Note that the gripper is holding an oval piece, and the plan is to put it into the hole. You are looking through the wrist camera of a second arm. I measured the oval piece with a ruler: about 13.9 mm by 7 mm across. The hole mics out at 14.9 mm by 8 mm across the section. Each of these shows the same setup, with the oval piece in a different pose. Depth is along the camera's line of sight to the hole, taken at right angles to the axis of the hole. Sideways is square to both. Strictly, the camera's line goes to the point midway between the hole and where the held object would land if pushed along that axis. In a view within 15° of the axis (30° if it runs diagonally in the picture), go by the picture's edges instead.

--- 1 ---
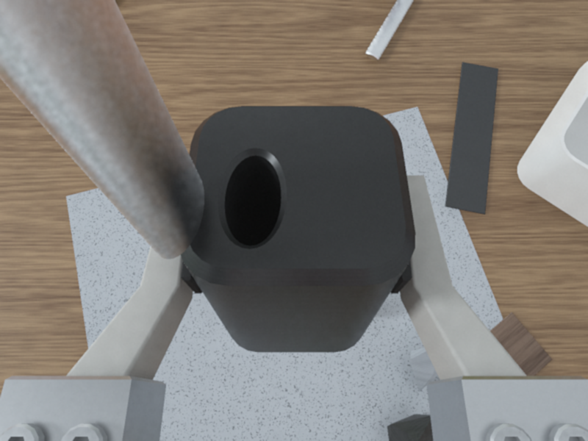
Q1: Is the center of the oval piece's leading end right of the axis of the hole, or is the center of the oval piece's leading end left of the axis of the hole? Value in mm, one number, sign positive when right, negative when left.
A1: -10
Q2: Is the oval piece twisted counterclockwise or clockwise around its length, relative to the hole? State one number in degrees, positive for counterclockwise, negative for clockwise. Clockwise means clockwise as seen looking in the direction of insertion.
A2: -1
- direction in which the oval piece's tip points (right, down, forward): [0.07, 0.48, 0.87]

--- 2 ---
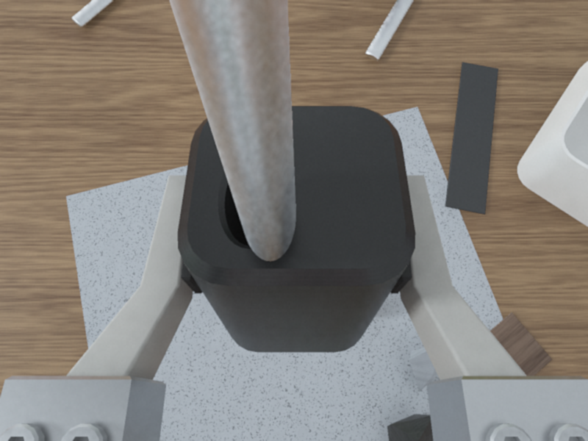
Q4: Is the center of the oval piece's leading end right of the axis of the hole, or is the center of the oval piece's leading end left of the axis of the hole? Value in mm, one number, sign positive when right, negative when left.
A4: 2
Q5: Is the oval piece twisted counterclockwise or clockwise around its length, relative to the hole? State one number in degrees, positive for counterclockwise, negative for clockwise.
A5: 4
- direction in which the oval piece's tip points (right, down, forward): [0.02, 0.43, 0.90]

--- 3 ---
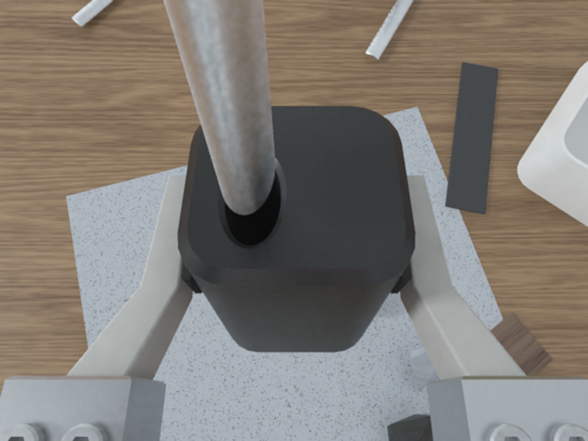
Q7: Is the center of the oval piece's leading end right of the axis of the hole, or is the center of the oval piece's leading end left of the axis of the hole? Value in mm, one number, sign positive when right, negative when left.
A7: 0
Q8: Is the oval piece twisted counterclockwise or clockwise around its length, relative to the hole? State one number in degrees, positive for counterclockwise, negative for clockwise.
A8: 0
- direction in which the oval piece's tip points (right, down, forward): [0.00, 0.47, 0.88]

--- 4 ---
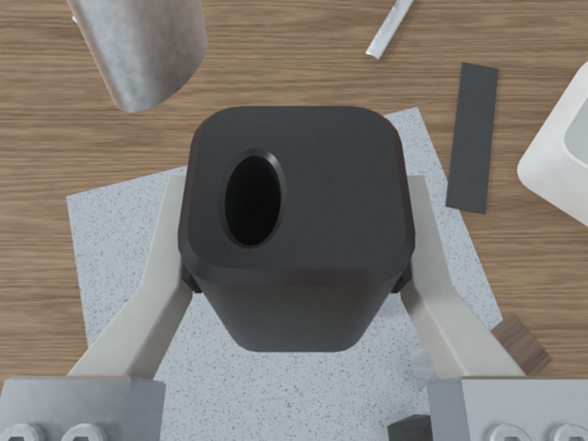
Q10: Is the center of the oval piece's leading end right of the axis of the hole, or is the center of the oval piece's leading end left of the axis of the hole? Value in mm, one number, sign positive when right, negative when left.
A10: -6
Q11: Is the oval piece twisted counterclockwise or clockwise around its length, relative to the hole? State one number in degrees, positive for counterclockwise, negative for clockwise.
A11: -23
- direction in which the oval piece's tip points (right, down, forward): [-0.05, 0.48, 0.88]

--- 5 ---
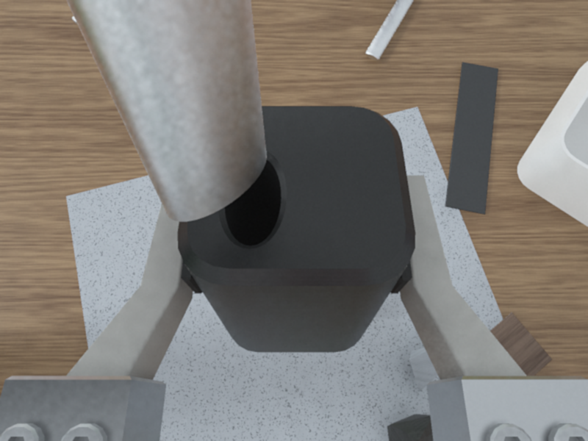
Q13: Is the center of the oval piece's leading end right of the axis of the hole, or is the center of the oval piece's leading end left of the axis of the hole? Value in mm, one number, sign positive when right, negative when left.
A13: -4
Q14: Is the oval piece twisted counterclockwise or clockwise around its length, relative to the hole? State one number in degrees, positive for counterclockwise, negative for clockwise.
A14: -42
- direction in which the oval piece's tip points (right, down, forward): [0.01, 0.57, 0.82]

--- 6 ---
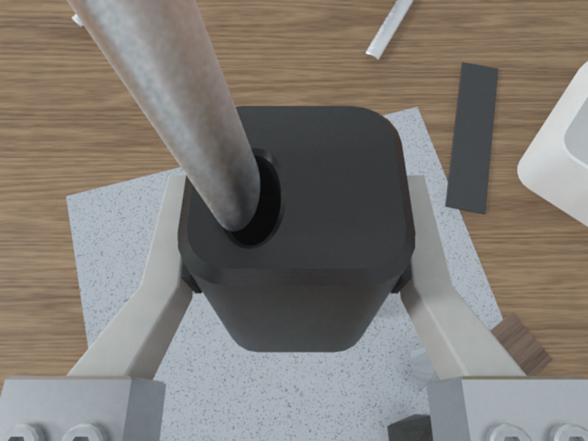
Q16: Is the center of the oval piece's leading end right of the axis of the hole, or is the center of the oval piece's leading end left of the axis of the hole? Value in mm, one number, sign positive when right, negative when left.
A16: -2
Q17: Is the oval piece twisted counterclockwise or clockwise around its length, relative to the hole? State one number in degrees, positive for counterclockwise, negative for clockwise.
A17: 5
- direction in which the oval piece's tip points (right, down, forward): [0.12, 0.43, 0.90]
